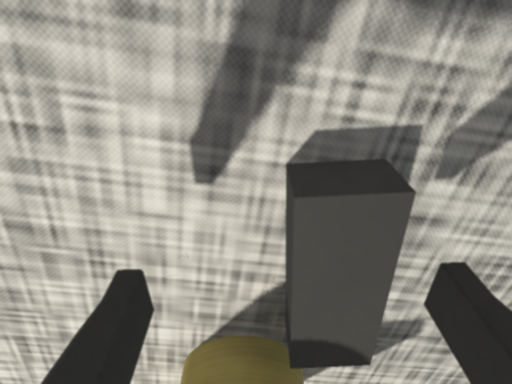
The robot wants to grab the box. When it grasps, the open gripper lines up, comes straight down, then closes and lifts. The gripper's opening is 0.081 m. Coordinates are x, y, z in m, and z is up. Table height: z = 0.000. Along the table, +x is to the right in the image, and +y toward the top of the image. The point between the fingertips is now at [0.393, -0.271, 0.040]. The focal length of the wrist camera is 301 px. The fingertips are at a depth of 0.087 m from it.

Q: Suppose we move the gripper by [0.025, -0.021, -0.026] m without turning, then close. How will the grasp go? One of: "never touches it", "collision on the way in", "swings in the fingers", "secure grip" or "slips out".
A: secure grip

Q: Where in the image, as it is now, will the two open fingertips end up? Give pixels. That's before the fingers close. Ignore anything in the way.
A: [240, 273] and [443, 269]

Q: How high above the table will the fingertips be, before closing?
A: 0.014 m

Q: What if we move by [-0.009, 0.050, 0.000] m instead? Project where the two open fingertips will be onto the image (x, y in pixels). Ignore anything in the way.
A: [59, 121] and [458, 114]

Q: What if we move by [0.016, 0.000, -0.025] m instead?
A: [213, 235] and [438, 230]

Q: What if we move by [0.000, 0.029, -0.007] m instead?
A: [136, 191] and [450, 185]

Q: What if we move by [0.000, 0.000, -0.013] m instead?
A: [161, 258] and [410, 253]
